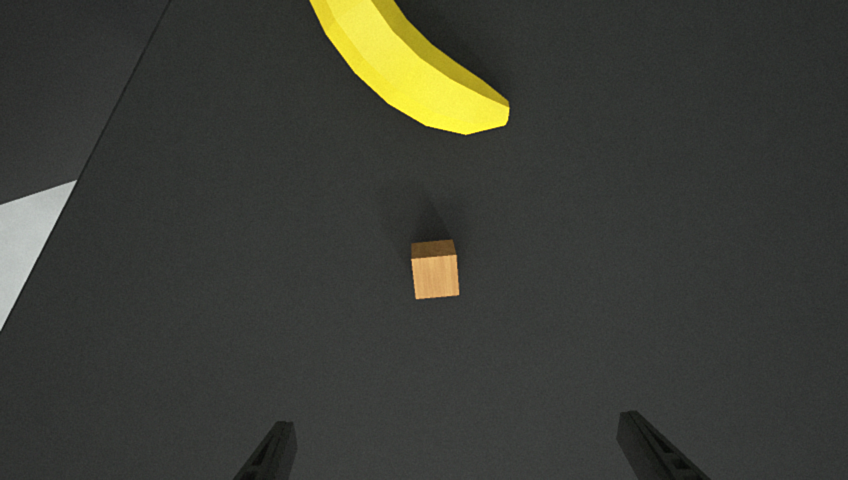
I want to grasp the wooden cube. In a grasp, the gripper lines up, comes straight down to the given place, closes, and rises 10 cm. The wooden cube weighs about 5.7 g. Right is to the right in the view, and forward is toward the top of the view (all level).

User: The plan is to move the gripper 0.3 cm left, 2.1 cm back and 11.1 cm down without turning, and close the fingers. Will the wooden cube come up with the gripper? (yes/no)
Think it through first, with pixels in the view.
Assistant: Open fingertips: (344, 309) and (518, 305)
Their height above the table: 0.8 cm
Way in: clear.
Between the pads: nothing. They close 0.7 cm to the side of it.
Answer: no

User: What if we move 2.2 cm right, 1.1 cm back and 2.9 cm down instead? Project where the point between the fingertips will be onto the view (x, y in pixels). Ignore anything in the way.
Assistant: (512, 393)

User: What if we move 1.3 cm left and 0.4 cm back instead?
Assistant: (410, 442)

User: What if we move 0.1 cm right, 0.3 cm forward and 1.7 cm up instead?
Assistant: (469, 471)

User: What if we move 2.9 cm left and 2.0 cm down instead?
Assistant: (362, 385)

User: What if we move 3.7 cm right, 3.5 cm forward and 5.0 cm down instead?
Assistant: (549, 248)

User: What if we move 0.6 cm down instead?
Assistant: (455, 416)

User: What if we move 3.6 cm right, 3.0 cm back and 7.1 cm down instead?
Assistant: (522, 366)
